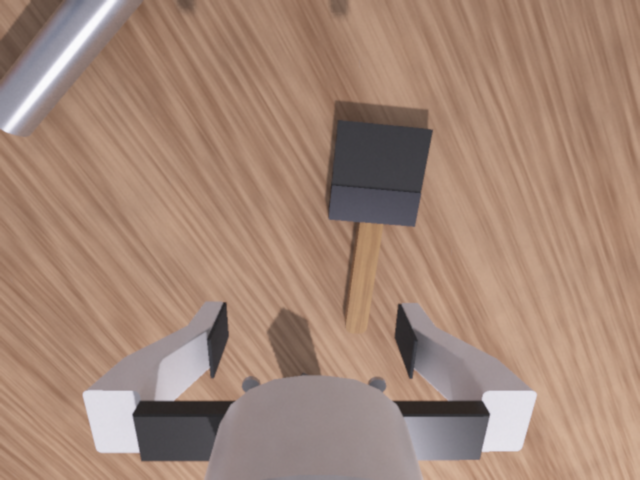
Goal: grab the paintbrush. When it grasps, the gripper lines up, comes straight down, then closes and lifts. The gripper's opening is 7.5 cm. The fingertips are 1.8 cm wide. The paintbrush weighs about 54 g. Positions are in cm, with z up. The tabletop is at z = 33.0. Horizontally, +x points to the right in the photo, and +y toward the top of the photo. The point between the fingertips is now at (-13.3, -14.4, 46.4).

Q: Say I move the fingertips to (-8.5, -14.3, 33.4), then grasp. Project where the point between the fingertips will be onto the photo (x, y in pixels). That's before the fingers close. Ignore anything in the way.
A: (372, 227)

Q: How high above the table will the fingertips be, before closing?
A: 0.4 cm

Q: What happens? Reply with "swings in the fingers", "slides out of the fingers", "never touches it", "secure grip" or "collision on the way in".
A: secure grip

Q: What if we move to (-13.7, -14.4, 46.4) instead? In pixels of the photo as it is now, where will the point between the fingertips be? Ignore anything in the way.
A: (303, 320)

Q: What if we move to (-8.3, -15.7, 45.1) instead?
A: (413, 328)

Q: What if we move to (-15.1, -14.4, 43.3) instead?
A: (277, 287)

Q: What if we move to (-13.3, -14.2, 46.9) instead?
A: (312, 323)
